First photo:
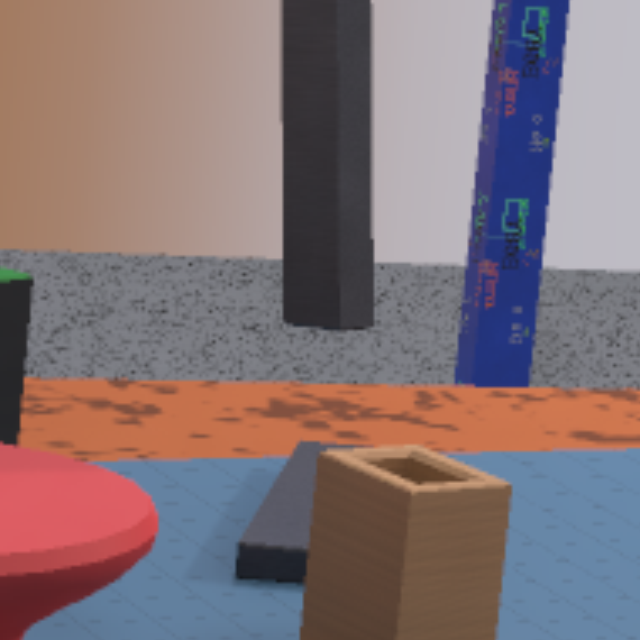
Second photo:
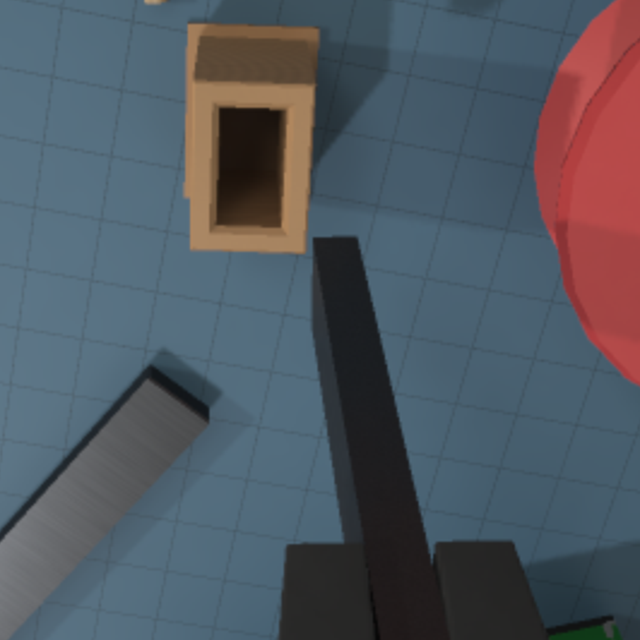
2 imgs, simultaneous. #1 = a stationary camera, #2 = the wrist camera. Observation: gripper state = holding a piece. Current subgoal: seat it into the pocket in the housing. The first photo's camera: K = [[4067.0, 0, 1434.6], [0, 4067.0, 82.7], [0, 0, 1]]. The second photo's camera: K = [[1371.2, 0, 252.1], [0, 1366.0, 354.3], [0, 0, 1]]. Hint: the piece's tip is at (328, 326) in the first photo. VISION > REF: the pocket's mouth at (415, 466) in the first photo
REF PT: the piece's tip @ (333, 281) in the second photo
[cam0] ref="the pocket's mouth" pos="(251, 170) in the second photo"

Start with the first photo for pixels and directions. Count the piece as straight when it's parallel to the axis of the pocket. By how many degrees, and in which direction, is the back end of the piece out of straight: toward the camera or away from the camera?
5°, away from the camera
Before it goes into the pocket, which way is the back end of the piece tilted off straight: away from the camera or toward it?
The back end is tilted 5° away from the camera.
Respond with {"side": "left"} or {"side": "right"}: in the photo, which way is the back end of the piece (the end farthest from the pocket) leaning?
{"side": "left"}
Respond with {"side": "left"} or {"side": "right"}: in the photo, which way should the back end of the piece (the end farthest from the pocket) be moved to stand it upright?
{"side": "right"}
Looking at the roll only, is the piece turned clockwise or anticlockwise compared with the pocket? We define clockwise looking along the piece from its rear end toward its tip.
Anticlockwise
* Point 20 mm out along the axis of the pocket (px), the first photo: (428, 340)
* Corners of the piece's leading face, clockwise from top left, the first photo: (288, 324), (316, 322), (369, 328), (340, 331)
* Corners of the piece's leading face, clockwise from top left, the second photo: (315, 238), (353, 237), (351, 322), (314, 323)
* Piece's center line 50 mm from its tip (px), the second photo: (375, 505)
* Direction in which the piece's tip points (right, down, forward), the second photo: [-0.04, -0.53, 0.84]
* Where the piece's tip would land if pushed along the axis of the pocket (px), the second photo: (325, 231)
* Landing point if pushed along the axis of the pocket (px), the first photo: (315, 457)
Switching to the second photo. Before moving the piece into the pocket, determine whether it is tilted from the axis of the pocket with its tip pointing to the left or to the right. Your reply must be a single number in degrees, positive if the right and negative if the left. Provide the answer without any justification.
-1
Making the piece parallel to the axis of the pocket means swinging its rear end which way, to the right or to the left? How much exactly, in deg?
Left, 1 degree
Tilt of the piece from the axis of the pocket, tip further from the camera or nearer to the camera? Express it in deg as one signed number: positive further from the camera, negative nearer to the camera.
-8
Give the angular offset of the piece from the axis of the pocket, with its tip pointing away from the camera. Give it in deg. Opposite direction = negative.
-8
